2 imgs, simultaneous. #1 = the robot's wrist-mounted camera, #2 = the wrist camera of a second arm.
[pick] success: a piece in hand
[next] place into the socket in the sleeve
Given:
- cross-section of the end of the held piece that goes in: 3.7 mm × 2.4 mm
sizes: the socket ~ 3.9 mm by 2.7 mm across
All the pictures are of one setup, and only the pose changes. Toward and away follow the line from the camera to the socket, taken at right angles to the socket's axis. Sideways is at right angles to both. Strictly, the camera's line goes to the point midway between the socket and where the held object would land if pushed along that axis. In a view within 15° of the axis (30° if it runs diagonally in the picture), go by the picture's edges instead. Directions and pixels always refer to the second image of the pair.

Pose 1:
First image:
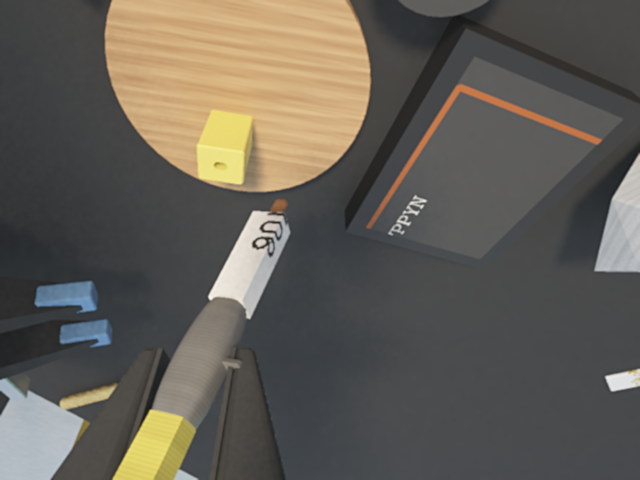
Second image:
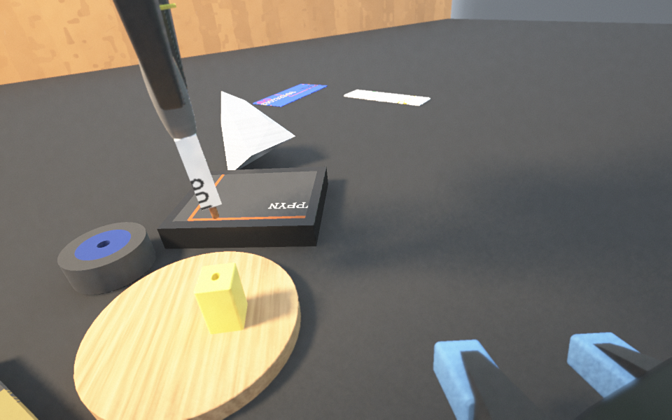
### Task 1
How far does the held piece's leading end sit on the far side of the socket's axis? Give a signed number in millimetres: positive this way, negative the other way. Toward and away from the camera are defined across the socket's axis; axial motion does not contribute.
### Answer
+17.3
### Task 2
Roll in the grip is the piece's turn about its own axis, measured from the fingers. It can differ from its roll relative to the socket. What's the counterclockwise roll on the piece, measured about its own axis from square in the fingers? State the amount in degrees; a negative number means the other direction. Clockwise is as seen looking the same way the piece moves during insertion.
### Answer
+7.4
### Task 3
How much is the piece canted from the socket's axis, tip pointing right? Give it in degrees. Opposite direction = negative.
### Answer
+3.2
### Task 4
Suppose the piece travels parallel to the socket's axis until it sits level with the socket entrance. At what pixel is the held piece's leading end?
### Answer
(223, 243)
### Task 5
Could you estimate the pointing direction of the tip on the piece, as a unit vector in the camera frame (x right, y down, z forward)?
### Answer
[0.03, 0.71, 0.71]

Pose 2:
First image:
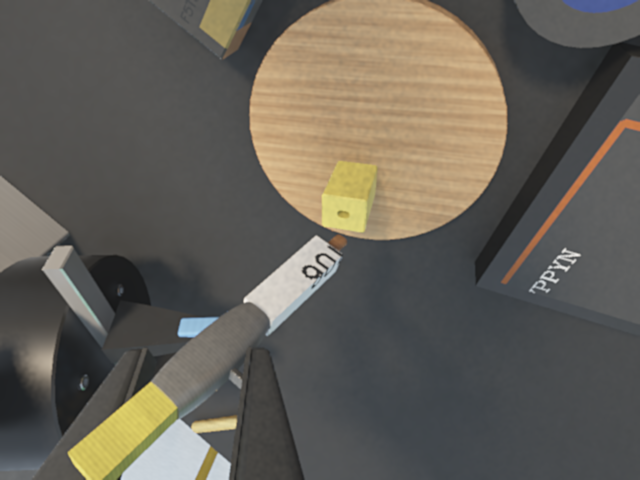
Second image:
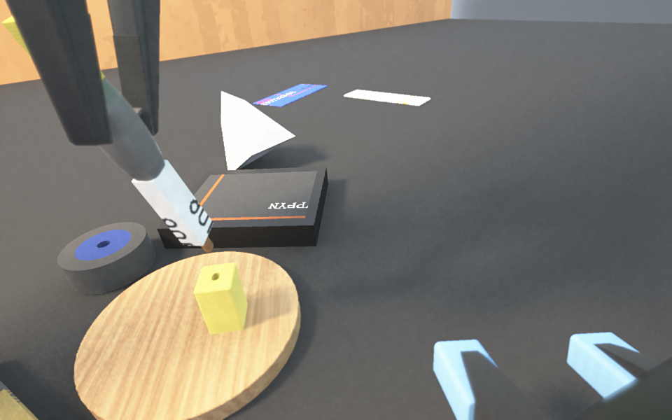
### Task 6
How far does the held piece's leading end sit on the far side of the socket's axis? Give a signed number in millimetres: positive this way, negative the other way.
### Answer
+1.6
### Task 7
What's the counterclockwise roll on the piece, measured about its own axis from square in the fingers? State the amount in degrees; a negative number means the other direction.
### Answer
-20.5
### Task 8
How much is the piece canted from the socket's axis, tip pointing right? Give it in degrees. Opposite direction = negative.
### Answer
+12.5
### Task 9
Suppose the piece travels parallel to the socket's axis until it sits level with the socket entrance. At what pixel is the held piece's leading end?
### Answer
(217, 272)
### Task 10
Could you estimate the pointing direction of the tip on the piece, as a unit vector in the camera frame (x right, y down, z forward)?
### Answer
[0.15, 0.63, 0.76]

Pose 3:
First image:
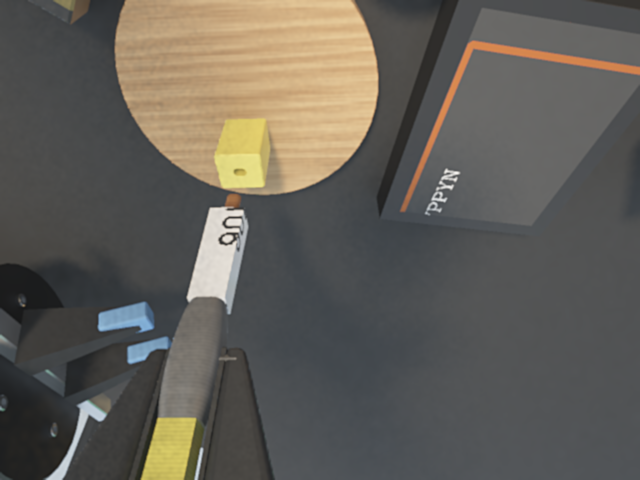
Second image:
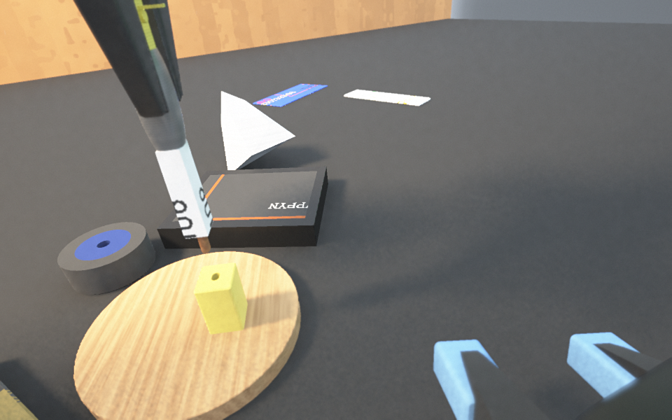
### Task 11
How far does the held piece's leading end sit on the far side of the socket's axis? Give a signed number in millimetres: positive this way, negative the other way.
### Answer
0.0
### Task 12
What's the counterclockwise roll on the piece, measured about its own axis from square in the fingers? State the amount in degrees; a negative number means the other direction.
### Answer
0.0
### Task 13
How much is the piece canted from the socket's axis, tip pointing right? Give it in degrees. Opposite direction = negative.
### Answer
0.0
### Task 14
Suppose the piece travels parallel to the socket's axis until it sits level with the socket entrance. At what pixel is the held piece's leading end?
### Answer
(215, 276)
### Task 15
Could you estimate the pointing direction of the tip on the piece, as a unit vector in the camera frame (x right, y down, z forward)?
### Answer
[0.08, 0.85, 0.53]

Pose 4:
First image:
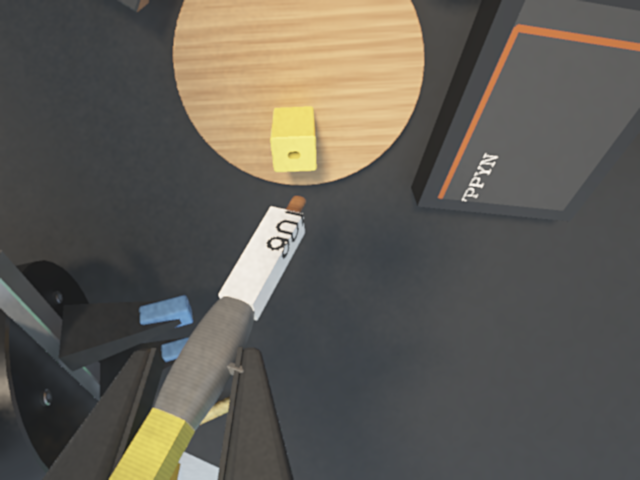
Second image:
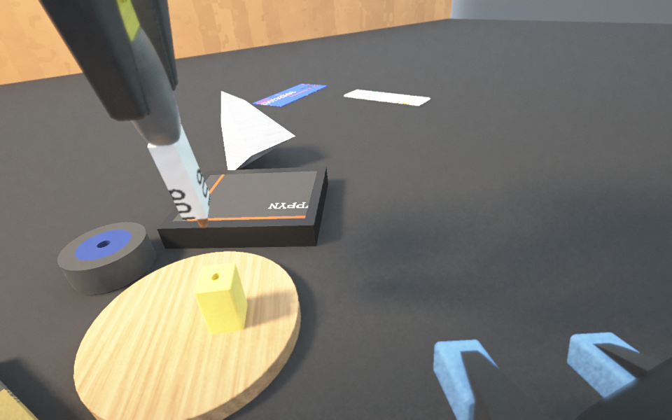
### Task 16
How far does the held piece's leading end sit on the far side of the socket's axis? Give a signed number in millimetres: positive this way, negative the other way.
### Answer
+1.0
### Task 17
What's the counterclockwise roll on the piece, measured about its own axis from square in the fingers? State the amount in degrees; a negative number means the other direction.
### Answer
+0.7
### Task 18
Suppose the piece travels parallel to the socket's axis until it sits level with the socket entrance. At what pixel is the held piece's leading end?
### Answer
(220, 272)
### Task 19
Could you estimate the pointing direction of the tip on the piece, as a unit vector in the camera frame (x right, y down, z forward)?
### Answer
[-0.04, 0.61, 0.79]
